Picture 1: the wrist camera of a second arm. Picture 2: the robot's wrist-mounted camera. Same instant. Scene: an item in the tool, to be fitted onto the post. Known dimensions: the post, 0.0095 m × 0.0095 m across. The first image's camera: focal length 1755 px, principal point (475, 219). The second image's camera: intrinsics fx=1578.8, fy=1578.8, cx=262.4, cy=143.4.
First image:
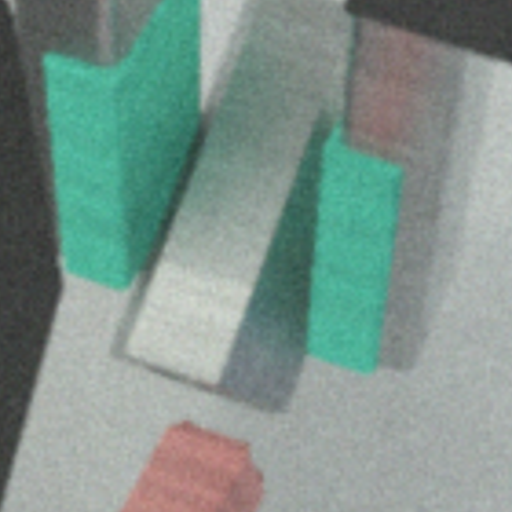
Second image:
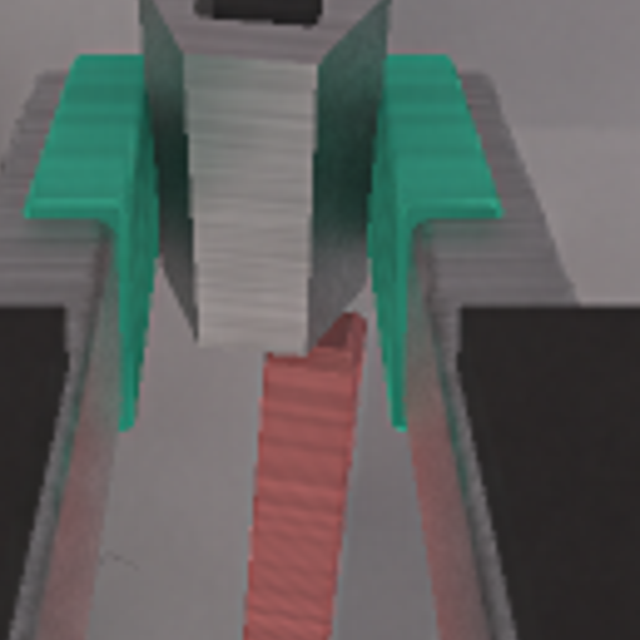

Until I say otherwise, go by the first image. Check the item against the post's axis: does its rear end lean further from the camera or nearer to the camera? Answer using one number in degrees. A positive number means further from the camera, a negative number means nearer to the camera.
-19

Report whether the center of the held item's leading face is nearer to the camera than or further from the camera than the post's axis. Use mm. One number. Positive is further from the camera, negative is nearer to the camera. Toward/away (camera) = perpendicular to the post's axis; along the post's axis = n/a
+2.2

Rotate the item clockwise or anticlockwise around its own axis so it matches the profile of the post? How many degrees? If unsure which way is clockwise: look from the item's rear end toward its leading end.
Clockwise, 4 degrees

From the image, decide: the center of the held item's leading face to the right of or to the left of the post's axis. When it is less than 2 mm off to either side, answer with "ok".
Left

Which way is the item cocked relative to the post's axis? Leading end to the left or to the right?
Right

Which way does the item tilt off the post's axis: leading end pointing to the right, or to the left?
Right
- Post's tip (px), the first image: (224, 446)
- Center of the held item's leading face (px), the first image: (195, 385)
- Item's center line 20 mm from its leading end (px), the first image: (262, 206)
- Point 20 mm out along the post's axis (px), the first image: (307, 288)
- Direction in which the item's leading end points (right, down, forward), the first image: [-0.33, 0.93, -0.18]
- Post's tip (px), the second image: (318, 327)
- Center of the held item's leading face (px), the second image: (262, 277)
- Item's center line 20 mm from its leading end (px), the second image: (262, 149)
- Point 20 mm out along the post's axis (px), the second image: (335, 157)
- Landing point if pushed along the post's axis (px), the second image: (259, 319)
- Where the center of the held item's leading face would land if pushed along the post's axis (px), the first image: (172, 427)

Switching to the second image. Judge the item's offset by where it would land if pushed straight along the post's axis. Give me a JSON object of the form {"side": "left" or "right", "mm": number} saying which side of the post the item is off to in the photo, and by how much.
{"side": "left", "mm": 6.0}

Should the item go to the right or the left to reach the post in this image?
The right
